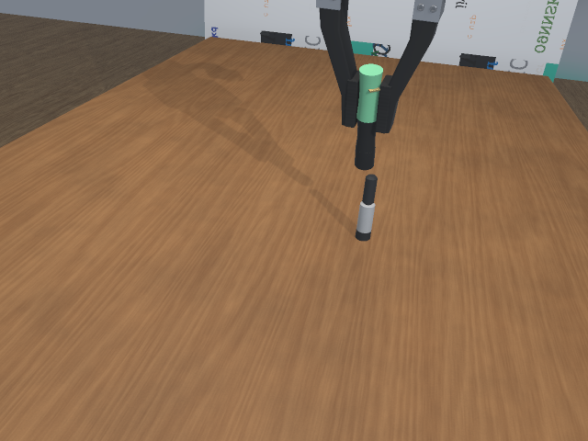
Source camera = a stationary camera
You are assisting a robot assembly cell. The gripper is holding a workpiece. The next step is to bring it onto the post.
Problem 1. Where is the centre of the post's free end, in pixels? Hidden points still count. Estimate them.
(371, 175)

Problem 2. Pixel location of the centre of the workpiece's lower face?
(364, 164)

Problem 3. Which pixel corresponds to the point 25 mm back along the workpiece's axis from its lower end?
(366, 139)

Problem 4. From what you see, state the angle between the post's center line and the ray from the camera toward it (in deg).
65.8

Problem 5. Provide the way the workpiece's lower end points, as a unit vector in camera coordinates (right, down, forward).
[0.03, 0.72, 0.69]

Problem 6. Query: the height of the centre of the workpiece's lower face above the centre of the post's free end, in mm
2.4

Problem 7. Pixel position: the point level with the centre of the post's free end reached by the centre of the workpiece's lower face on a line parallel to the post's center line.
(363, 167)

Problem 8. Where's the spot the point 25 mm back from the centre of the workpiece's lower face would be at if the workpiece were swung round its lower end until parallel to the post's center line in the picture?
(368, 135)

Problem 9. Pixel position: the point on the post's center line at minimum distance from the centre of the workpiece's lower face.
(372, 172)

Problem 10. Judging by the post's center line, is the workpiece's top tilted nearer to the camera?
yes

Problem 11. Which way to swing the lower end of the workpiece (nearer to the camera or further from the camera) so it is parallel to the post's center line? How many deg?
14.9° nearer

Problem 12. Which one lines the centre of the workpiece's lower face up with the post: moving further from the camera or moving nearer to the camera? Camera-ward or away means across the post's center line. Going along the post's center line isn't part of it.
nearer

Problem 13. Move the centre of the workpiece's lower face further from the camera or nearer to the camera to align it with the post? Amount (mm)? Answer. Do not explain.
14.7 mm nearer

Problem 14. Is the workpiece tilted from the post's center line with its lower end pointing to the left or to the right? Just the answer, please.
right

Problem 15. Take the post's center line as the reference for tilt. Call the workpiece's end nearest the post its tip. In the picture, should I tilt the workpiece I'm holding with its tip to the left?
Yes

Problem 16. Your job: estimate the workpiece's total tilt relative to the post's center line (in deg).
15.2
